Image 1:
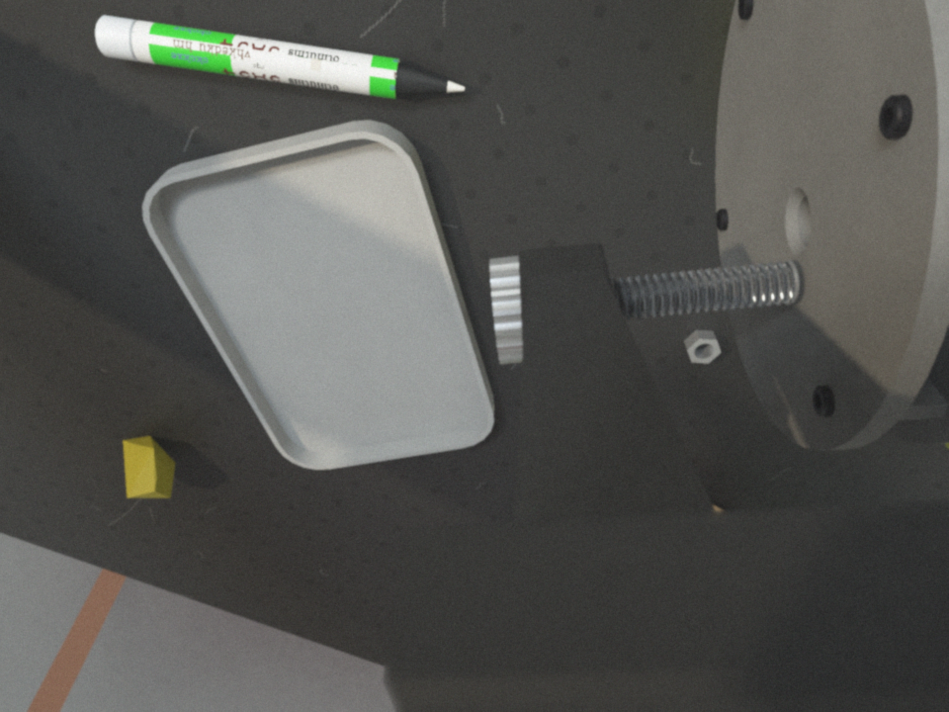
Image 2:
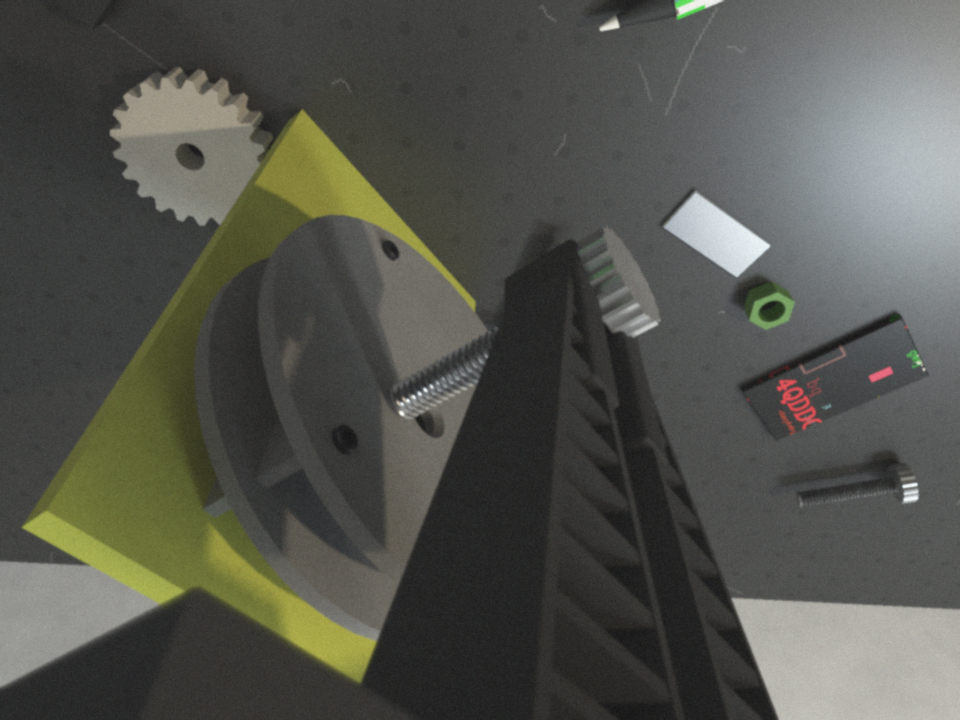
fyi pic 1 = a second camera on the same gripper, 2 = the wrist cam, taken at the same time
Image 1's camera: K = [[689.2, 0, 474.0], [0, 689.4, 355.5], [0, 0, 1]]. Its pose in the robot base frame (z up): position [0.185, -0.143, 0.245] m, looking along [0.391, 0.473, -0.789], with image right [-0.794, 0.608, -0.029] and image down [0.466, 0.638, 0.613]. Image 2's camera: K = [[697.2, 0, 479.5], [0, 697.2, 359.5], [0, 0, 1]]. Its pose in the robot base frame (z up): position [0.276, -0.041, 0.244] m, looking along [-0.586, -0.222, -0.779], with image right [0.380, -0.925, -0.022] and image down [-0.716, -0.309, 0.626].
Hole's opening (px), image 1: [797, 222]
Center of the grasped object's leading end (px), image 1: [791, 282]
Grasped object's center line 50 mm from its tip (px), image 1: [507, 310]
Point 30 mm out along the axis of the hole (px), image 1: [622, 238]
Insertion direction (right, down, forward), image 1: [0.99, -0.08, -0.10]
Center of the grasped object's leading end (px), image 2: [402, 402]
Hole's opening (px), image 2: [427, 413]
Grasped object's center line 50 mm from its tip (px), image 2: [620, 280]
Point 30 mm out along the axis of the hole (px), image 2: [543, 348]
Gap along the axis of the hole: 1 mm
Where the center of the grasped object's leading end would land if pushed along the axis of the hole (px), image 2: [397, 405]
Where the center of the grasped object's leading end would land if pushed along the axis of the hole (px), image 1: [799, 281]
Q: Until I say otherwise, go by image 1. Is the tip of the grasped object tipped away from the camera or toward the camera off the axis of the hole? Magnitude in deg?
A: Away, 1°
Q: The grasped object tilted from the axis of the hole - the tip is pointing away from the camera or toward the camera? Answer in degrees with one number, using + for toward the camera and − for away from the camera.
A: -1
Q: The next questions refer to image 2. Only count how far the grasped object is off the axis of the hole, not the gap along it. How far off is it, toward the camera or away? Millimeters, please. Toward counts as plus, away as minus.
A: +9 mm
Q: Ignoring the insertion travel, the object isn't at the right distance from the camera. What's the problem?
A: It's too close to the camera.
